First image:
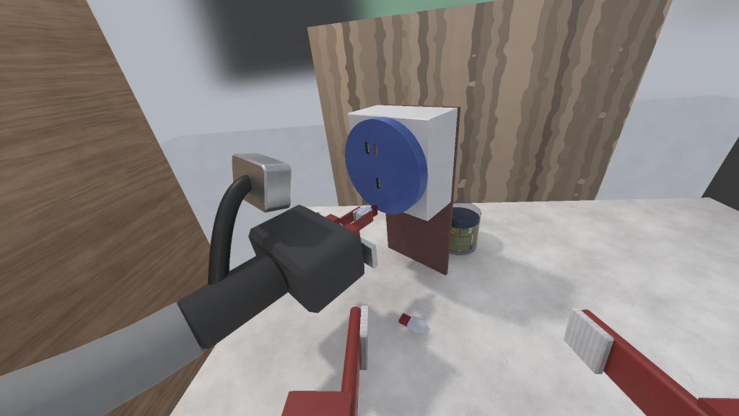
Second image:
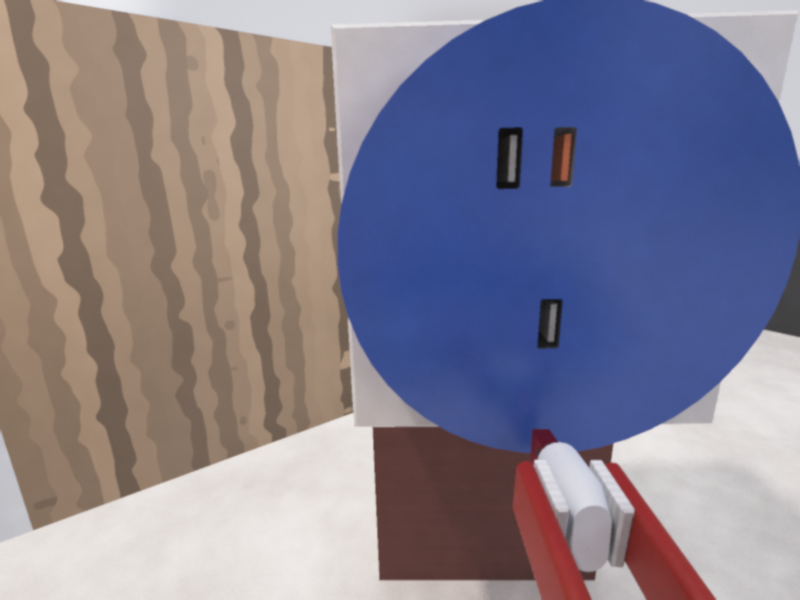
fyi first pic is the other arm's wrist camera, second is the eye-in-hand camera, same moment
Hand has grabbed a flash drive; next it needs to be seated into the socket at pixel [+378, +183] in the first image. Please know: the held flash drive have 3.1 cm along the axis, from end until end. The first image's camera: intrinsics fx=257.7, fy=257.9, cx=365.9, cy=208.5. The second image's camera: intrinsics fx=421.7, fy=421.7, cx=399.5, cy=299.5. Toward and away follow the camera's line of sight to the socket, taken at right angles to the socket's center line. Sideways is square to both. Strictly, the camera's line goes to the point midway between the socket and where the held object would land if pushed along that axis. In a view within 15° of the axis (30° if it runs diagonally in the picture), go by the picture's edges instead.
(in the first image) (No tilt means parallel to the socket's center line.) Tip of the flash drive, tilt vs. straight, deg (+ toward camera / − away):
-4°
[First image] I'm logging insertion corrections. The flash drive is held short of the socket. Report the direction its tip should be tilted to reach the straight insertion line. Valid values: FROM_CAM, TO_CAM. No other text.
TO_CAM
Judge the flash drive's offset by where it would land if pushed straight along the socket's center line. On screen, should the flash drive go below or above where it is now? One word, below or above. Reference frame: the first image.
above
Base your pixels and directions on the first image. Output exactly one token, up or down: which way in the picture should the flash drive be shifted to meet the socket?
up
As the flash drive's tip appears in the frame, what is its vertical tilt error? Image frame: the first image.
Tip tilted down
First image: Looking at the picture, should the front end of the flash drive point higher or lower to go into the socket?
higher
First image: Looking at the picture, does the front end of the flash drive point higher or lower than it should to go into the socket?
lower
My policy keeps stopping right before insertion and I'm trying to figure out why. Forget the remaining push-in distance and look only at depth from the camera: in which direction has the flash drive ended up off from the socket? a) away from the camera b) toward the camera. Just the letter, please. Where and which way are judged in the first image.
a
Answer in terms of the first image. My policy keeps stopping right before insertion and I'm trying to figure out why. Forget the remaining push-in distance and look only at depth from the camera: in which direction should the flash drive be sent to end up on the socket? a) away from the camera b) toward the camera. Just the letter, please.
b
